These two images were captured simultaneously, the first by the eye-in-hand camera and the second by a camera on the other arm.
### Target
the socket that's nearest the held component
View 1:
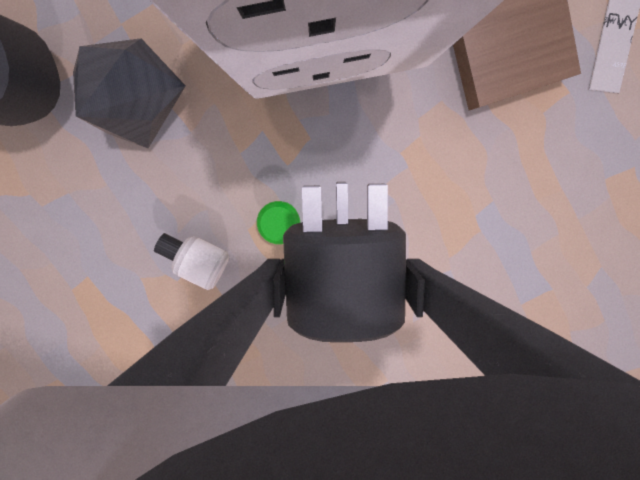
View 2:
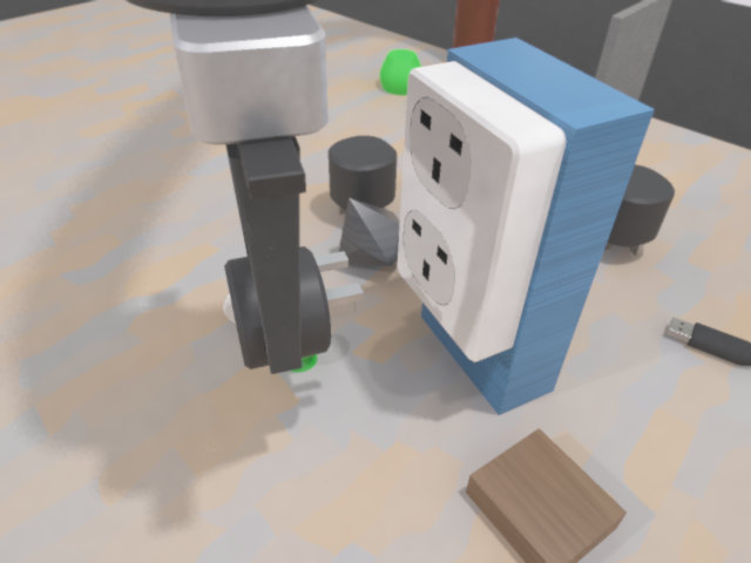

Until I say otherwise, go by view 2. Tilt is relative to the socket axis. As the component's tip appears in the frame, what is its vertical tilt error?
Tip tilted down
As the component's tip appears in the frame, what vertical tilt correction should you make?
Tip tilted up
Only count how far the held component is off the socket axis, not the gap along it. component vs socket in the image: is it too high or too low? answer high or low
low
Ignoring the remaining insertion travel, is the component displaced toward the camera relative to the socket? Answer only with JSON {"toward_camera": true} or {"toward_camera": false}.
{"toward_camera": false}
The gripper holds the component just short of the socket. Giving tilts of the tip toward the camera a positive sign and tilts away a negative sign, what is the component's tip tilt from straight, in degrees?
+6°
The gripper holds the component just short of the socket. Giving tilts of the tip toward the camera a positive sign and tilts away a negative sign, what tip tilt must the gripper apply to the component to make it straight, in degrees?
-6°
